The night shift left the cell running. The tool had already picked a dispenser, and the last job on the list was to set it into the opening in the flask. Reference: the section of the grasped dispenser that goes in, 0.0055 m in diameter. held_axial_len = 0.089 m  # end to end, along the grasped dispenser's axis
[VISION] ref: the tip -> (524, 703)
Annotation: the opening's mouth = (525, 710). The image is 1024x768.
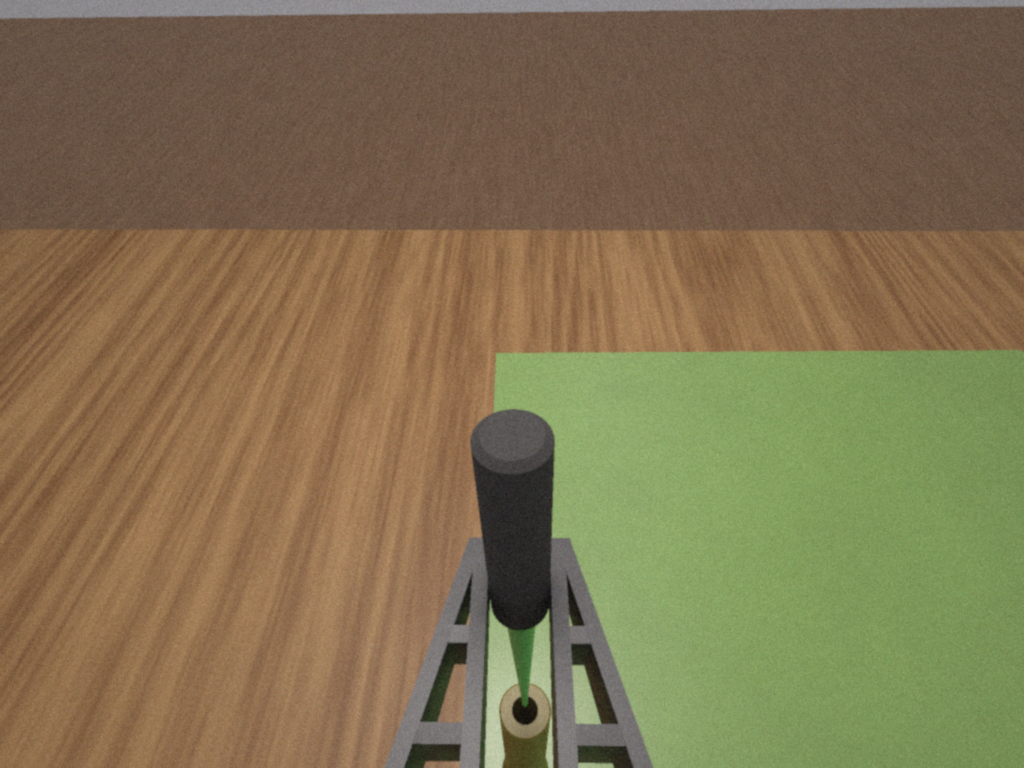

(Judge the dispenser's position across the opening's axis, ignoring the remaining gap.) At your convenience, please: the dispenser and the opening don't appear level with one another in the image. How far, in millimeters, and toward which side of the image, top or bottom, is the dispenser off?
Toward the bottom, 0.8 mm

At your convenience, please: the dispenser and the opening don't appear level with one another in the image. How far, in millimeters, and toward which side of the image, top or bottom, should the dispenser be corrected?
Toward the top, 0.8 mm

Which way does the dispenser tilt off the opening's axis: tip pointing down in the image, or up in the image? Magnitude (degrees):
2° down

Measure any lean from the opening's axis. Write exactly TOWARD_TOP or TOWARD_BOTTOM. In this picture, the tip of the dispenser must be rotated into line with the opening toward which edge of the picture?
TOWARD_TOP

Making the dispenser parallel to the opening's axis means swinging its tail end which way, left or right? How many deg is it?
1° right

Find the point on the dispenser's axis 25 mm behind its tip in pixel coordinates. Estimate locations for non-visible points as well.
(522, 660)

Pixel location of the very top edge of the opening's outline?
(524, 695)

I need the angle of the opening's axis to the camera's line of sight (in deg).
13

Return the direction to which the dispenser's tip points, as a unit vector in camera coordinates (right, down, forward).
[0.03, 0.71, 0.70]

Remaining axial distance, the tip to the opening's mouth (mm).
Hard to tell from nearly end-on: roughly 0 to 15 mm. A side view would help.

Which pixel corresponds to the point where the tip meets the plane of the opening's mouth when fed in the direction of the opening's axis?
(525, 714)

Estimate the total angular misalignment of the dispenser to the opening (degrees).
3
